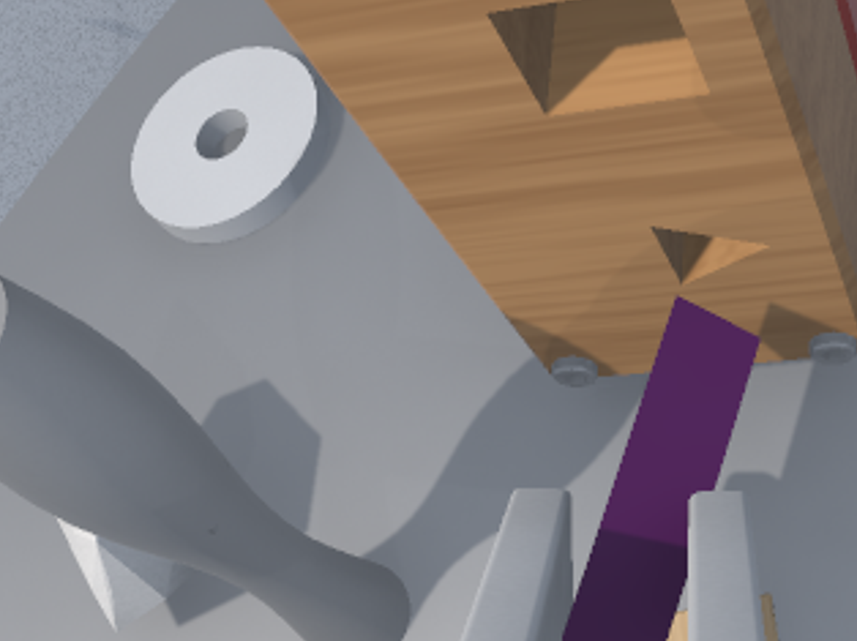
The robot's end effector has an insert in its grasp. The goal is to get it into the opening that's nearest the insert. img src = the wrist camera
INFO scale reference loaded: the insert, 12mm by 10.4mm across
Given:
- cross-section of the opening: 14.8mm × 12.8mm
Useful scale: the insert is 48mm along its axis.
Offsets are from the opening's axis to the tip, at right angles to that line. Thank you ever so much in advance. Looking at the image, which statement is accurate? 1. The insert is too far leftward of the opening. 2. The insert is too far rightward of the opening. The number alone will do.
2
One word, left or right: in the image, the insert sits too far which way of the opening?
right
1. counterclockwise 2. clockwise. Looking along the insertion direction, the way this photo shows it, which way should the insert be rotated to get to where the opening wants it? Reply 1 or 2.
1
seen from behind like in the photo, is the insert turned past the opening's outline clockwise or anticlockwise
clockwise
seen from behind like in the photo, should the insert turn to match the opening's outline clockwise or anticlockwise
anticlockwise
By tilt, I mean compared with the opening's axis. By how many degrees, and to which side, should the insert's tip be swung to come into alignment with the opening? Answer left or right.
15.3 degrees, left
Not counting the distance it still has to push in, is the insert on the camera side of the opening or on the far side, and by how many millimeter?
On the far side, 3 mm.
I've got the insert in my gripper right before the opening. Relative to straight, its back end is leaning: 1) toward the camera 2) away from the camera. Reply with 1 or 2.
2
